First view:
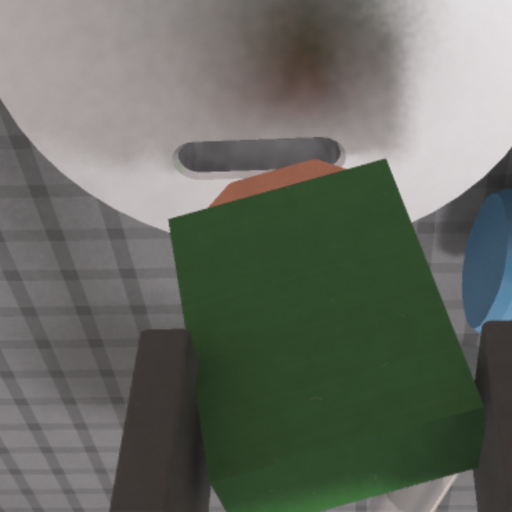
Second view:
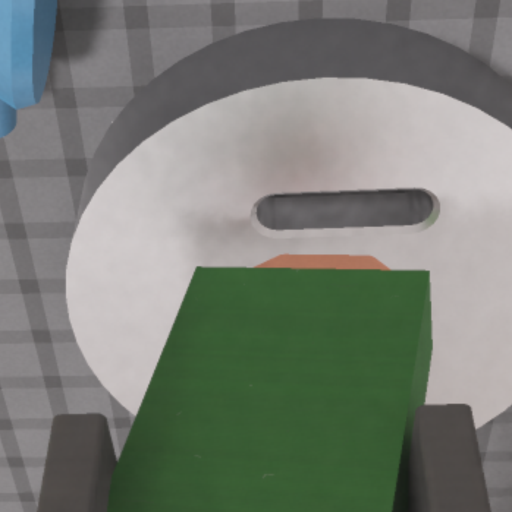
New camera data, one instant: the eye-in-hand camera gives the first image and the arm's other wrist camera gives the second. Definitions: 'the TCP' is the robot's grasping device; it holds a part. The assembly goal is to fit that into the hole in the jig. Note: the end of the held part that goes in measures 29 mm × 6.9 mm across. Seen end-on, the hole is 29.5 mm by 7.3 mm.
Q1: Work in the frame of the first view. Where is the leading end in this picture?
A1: (274, 179)

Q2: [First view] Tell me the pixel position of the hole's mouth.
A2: (258, 159)

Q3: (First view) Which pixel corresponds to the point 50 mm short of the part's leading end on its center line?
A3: (341, 422)

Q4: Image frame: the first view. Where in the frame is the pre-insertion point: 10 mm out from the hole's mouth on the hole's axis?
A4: (256, 198)

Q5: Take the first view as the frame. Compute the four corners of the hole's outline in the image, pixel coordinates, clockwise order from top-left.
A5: (175, 146), (338, 140), (339, 171), (182, 176)

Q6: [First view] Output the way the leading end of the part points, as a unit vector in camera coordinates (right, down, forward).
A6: [-0.20, -0.75, 0.63]

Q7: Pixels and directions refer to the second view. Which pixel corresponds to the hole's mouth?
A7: (344, 213)

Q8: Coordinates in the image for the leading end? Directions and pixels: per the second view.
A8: (326, 264)

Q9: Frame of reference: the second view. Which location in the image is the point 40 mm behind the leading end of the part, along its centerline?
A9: (276, 451)

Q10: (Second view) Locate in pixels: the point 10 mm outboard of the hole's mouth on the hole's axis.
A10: (348, 251)

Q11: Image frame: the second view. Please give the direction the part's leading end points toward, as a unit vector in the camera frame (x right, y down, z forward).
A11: [0.23, -0.72, 0.66]

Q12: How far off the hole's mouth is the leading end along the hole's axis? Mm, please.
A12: 9.0 mm

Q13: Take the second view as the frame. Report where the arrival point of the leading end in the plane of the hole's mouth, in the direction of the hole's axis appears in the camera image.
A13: (323, 231)

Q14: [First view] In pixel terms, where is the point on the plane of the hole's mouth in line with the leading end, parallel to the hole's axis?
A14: (276, 143)

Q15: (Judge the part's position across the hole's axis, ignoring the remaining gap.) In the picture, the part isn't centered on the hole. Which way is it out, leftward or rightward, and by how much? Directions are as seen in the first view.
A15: Rightward, 3.0 mm

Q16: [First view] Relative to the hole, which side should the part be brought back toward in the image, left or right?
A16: Left

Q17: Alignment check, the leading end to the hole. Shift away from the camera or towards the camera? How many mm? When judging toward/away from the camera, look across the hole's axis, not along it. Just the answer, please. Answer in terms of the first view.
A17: Away, 3.9 mm

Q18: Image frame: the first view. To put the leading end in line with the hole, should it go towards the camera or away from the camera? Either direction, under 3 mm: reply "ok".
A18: Away

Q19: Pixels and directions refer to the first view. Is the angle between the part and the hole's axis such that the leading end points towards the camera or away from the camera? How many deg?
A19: Away, 2°

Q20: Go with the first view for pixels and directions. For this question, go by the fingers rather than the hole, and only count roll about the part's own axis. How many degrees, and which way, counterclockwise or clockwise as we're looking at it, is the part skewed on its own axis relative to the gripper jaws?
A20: 7 degrees counterclockwise

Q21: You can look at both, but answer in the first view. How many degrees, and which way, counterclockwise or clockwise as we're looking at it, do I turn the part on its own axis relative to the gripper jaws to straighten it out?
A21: 7 degrees clockwise

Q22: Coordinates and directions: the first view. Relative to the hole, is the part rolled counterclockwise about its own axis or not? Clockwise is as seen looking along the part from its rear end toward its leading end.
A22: Yes

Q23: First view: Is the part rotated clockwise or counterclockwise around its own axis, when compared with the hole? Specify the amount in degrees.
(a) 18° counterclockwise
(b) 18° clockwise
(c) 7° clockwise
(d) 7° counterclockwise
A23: d

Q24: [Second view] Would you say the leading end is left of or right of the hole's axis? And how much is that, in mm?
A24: Left, 3.8 mm

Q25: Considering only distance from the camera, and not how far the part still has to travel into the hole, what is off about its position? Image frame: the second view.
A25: It is too far from the camera

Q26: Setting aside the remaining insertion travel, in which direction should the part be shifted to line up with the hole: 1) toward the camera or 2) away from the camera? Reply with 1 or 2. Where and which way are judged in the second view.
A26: 1
